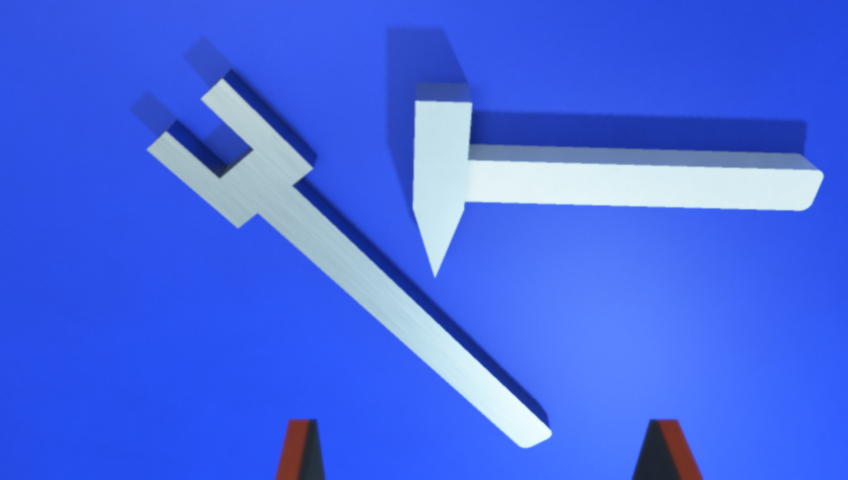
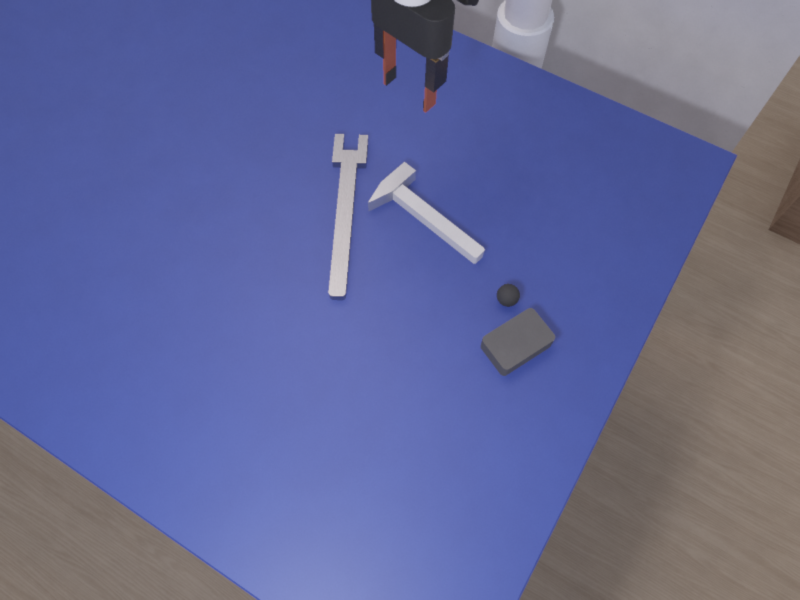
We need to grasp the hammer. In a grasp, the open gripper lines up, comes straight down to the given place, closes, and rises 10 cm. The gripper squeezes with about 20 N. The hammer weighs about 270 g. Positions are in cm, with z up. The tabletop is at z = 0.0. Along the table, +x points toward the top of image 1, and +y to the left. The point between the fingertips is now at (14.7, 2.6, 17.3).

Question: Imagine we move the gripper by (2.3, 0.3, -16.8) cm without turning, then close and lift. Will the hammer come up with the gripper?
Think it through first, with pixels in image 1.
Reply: Open fingertips: (369, 51) and (515, 51)
Their height above the table: 0.5 cm
Way in: clear.
Between the pads: nothing. They close 0.5 cm to the side of it.
Answer: No

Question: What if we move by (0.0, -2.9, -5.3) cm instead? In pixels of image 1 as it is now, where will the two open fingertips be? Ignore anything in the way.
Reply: (466, 274) and (691, 274)

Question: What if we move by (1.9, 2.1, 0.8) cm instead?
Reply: (167, 413) and (542, 413)

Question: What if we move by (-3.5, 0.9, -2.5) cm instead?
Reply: (312, 456) and (544, 457)
